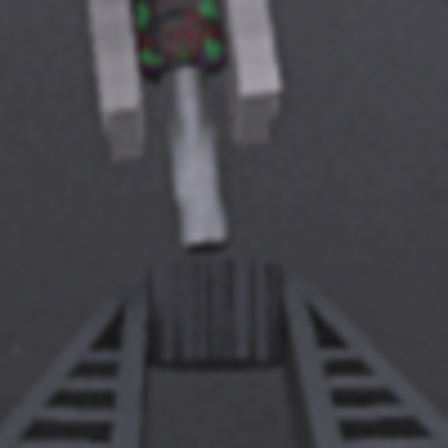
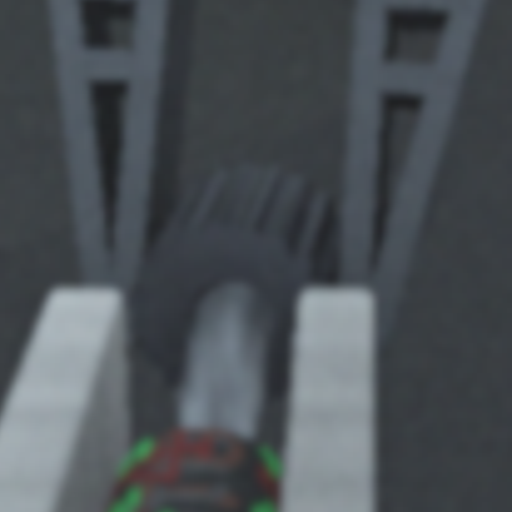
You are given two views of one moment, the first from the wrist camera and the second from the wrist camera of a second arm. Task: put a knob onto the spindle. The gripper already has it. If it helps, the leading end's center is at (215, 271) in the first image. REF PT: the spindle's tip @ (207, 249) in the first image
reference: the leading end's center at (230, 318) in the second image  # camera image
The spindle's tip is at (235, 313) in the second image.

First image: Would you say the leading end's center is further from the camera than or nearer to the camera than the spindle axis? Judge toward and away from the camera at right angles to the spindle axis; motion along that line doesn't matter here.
further
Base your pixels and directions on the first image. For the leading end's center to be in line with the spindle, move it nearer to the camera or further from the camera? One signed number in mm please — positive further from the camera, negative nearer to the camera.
-2.2
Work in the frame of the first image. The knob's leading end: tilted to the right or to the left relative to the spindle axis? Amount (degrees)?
7.2° right
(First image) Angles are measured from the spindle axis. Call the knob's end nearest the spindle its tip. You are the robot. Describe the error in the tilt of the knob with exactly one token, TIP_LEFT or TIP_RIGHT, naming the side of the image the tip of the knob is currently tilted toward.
TIP_RIGHT
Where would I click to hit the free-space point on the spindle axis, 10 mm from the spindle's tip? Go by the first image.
(217, 318)
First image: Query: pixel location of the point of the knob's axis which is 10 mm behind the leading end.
(215, 340)
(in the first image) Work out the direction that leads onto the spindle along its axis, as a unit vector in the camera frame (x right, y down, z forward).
[-0.13, -0.94, 0.31]
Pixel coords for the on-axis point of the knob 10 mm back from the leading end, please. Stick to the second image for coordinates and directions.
(251, 267)
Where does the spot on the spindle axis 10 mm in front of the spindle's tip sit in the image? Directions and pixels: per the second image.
(244, 260)
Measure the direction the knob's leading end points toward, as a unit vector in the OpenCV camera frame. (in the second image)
[-0.13, 0.27, -0.96]
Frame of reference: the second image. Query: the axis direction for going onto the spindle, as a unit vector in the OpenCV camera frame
[0.00, 0.27, -0.96]
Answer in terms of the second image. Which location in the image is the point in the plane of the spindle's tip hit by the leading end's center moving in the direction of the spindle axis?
(227, 334)
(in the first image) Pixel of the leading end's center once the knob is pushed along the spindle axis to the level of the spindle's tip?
(212, 252)
